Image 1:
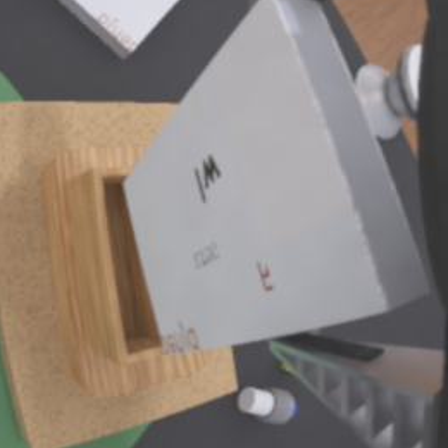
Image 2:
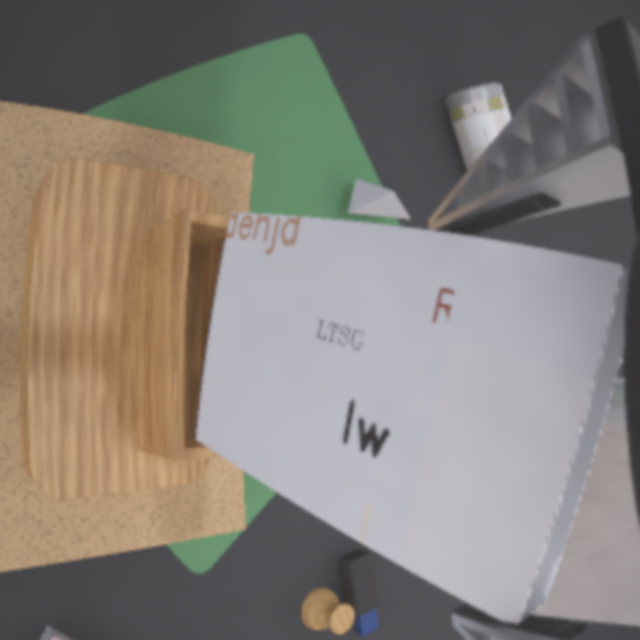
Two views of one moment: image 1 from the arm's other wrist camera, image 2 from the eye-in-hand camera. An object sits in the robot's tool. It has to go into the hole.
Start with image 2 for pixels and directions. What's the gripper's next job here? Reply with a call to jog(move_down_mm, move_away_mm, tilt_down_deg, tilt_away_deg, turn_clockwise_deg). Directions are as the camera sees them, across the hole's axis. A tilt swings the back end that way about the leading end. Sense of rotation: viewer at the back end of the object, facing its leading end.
jog(0.6, 2.7, -16, -3, 0)
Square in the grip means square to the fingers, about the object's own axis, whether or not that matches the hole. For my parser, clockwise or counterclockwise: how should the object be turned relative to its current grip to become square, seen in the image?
clockwise
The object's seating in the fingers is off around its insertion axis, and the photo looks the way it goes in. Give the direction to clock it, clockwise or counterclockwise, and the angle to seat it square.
clockwise, 2°
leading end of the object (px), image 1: (158, 264)
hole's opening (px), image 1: (134, 264)
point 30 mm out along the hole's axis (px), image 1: (169, 266)
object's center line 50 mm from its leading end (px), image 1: (214, 225)
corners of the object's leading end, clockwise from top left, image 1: (123, 183), (154, 180), (198, 347), (166, 355)
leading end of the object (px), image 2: (228, 329)
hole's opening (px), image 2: (211, 334)
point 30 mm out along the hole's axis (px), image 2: (259, 326)
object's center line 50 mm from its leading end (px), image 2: (344, 370)
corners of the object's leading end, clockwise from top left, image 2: (231, 212), (267, 220), (231, 435), (196, 439)
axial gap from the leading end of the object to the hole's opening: 16.6 mm
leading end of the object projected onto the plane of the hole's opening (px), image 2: (203, 333)
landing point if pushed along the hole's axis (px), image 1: (140, 263)
